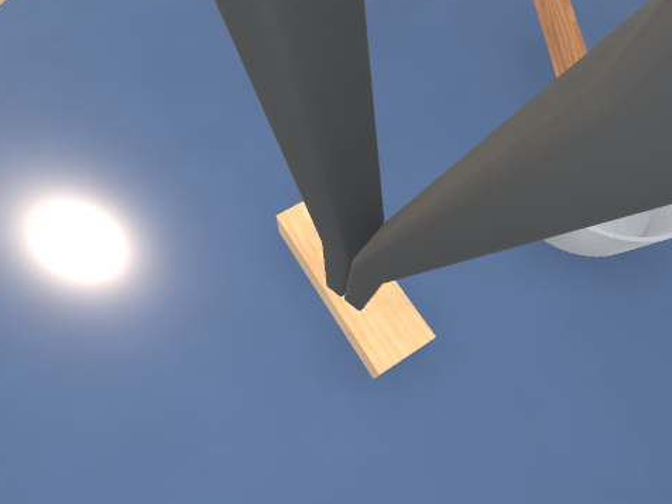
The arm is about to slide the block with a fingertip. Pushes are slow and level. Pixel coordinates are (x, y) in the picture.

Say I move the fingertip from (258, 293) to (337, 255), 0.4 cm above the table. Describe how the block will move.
It slides, and turns clockwise by about 30° (seen from above).

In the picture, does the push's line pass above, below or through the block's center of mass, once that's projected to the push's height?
Above it

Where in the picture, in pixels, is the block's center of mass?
(349, 279)

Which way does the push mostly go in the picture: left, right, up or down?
right
